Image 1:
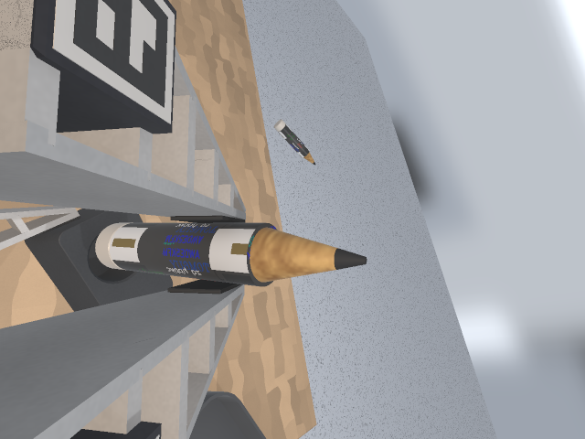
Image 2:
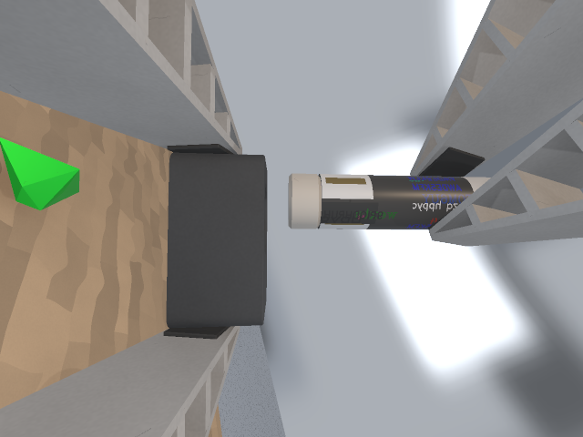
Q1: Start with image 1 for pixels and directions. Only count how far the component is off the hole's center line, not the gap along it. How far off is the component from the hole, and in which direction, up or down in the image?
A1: 3.9 mm up
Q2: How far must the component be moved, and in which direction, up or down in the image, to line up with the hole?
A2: 3.9 mm down
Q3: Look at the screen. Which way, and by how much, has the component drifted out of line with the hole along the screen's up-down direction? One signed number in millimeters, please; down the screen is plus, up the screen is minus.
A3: -3.9 mm
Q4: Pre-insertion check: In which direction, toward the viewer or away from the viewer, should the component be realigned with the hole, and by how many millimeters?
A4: Away from the viewer, 5.2 mm
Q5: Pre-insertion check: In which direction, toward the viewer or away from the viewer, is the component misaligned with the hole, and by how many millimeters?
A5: Toward the viewer, 5.2 mm
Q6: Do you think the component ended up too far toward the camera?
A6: Yes
